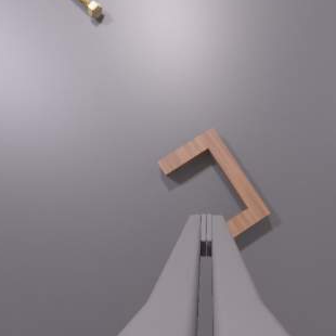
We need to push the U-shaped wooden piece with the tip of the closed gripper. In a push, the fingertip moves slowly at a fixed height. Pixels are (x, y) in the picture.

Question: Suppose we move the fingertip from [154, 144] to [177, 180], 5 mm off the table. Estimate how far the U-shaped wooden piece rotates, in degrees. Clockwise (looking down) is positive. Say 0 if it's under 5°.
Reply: -19

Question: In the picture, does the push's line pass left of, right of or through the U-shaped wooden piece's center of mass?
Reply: Left of it

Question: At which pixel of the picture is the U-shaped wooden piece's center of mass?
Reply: [220, 183]

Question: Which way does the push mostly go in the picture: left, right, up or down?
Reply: down
